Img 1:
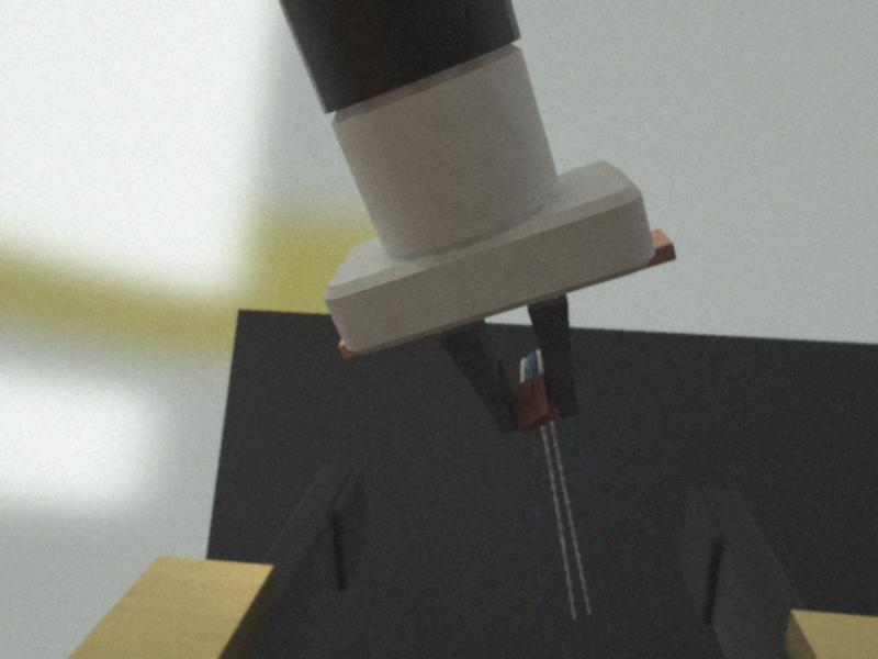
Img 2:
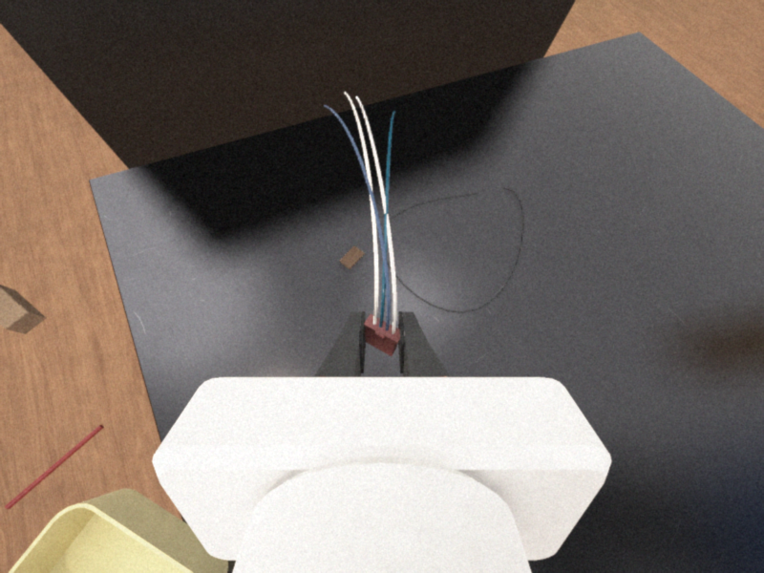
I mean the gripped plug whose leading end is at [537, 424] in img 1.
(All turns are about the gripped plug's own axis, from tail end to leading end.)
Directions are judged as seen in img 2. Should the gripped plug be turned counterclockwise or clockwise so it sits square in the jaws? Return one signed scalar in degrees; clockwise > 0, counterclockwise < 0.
-29.0

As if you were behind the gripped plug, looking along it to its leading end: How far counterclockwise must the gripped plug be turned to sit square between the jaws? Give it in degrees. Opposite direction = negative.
29.0

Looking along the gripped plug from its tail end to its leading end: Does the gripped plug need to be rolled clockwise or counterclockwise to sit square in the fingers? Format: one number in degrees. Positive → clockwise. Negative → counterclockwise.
-29.0

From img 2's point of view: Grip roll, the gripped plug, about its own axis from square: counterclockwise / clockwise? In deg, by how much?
29.0° clockwise
